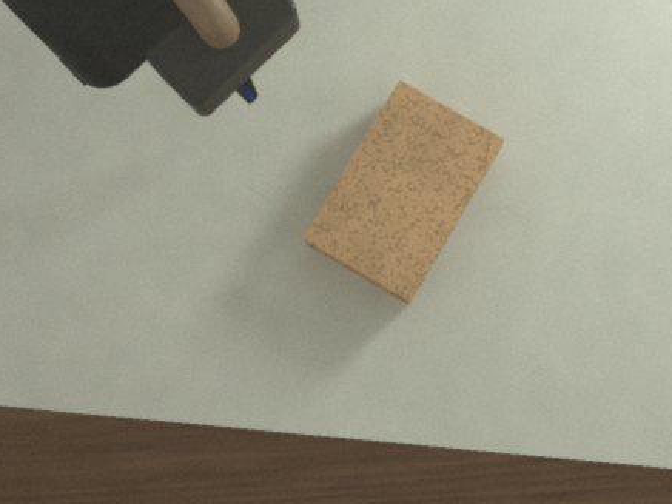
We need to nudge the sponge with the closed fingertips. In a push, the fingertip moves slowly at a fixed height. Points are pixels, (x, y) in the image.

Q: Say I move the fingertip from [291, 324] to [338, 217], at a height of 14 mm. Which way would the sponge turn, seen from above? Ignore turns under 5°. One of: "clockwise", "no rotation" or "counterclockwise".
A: clockwise
